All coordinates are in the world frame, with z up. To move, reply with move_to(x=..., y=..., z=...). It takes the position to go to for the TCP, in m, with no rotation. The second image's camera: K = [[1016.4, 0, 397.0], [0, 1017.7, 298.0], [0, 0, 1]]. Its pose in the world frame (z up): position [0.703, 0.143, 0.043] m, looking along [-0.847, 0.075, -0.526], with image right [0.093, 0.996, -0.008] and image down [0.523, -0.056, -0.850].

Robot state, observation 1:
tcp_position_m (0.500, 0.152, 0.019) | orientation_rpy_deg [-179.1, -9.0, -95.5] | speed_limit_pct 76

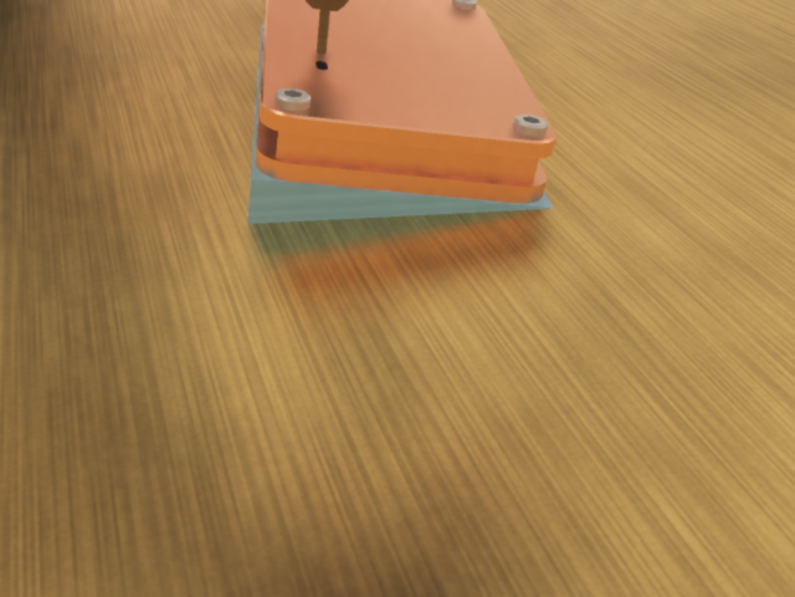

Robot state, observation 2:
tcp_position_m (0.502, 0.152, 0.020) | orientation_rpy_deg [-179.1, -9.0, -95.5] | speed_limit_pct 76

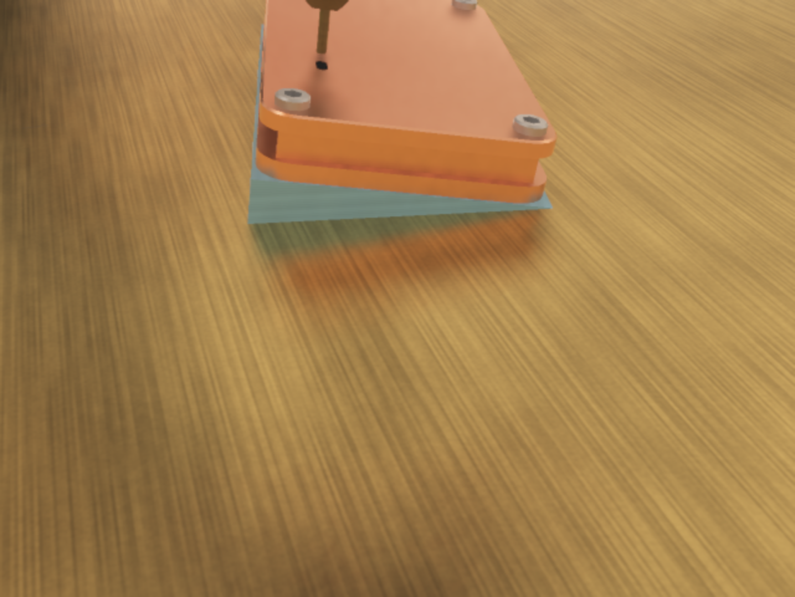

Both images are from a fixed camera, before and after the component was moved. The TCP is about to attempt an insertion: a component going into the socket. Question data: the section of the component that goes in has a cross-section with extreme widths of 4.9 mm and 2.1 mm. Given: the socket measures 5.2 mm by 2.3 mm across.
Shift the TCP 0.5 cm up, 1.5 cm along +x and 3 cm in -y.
move_to(x=0.517, y=0.122, z=0.025)
